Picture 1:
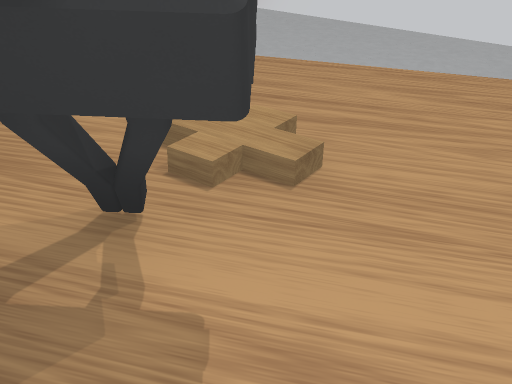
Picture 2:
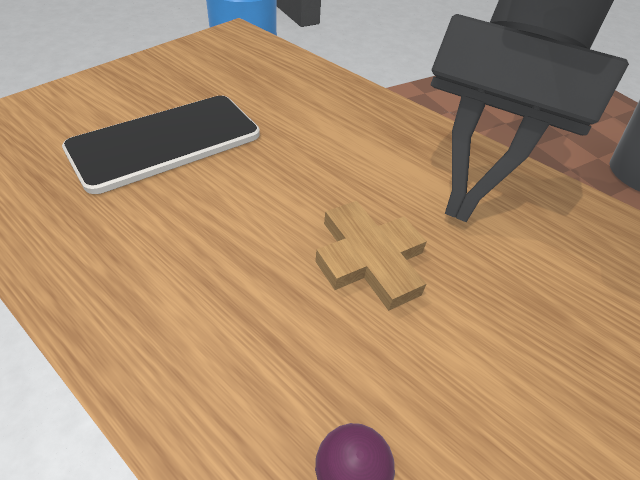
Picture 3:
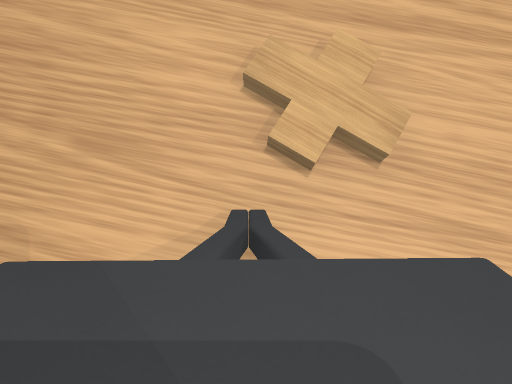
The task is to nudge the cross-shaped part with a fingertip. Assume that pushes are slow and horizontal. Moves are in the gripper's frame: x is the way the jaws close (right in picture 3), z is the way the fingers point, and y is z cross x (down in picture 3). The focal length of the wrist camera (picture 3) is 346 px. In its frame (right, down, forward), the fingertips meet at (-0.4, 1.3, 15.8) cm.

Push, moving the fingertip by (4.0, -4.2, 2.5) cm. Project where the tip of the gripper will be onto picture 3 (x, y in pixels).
(328, 122)

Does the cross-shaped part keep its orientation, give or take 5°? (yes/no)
no

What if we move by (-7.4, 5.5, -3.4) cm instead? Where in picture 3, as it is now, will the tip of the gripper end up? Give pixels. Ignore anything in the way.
(67, 379)

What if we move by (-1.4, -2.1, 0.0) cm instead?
(215, 177)

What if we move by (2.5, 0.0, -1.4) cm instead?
(308, 232)
